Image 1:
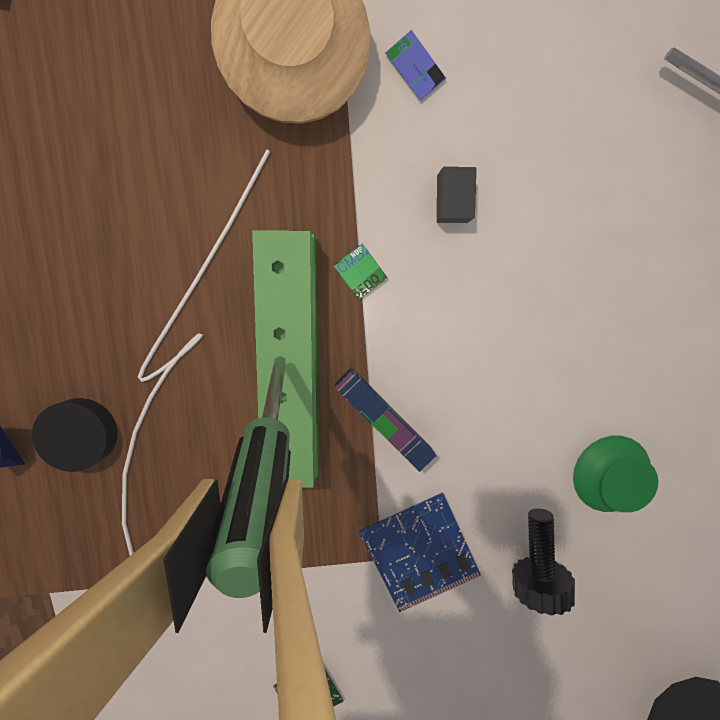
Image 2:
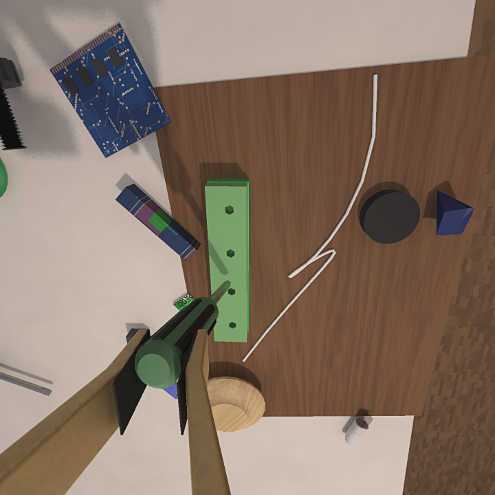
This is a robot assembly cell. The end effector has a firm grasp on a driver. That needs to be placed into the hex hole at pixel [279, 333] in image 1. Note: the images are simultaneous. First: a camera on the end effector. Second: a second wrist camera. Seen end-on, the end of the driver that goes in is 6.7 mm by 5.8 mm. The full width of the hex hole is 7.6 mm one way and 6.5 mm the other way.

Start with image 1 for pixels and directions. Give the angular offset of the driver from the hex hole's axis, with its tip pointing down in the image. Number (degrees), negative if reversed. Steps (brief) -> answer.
Tip at (280, 360)
50 mm back along its center line: (271, 408)
If it were straight, that would be at (260, 376)
The difference has a component of 34.0 px down in the image
At about 2.24 px/mm, that's 34.0 / 2.24 = 15.2 mm
Its rear end leans asin(15.2 / 50) = 18° that way, so its tip points up in the image
=> -18

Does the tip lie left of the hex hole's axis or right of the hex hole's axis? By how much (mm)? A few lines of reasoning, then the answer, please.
Tip at (280, 360), hex hole at (279, 333)
Gap along the axis ≈ 10.3 mm
Pushed straight in, it lands at (283, 358)
Its miss has a component of 3.2 px right
Scale that way ≈ 1.73 px/mm
Offset = 3.2 / 1.73 = 1.8 mm
=> Right, 1.8 mm

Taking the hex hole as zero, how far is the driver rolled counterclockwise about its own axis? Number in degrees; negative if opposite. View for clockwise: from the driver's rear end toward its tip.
0

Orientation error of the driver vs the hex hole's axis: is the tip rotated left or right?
Left

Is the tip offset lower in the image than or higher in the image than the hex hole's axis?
Lower
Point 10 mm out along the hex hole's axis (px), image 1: (276, 335)
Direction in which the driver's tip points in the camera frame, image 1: [-0.12, -0.42, 0.90]
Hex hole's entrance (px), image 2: (231, 291)
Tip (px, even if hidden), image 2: (227, 283)
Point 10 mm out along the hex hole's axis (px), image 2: (230, 298)
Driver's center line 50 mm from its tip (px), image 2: (212, 301)
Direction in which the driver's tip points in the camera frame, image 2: [0.12, -0.10, 0.99]
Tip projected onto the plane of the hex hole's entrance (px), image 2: (228, 277)
